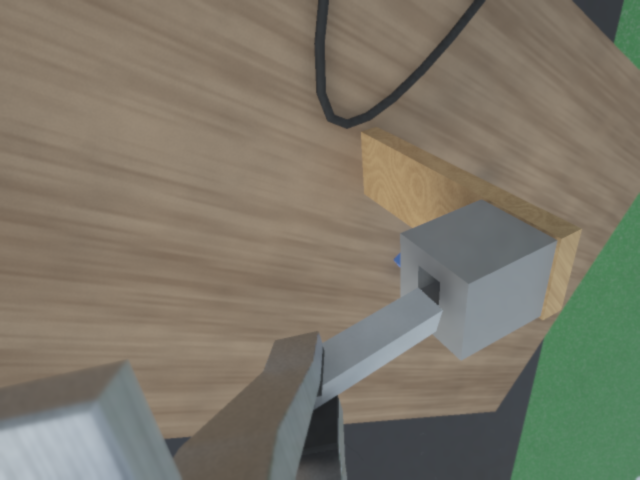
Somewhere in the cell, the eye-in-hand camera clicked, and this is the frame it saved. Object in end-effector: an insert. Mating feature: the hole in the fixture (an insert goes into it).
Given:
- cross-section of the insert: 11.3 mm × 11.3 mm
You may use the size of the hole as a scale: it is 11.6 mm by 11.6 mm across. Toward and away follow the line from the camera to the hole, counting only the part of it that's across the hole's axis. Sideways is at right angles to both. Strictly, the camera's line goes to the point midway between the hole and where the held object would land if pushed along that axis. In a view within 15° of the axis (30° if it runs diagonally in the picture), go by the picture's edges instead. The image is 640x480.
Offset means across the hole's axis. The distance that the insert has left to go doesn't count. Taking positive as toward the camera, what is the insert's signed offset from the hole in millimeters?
+6.3 mm
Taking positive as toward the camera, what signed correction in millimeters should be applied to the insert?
-6.3 mm
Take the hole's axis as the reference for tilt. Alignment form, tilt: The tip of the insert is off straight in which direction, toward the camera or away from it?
The tip is off straight by 4° away from the camera.
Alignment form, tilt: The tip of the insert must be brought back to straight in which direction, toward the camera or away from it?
The tip must be brought back 4° toward the camera.
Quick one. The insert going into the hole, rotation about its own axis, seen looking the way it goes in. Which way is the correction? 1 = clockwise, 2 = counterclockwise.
2
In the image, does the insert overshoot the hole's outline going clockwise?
Yes.
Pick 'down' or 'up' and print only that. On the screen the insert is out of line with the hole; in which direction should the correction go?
up
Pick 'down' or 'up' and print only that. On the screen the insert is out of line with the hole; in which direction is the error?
down
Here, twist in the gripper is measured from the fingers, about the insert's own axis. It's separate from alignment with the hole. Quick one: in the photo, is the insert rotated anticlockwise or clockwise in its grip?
It's rotated clockwise in its grip.
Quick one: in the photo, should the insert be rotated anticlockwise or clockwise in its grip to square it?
It should be rotated anticlockwise in its grip.
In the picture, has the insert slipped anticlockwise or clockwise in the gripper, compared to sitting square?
clockwise
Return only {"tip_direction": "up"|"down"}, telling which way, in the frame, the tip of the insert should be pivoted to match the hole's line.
{"tip_direction": "down"}
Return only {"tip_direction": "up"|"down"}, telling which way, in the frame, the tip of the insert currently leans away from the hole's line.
{"tip_direction": "up"}
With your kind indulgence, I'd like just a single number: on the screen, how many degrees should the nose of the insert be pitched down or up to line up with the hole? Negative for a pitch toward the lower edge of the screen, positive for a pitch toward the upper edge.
-4°
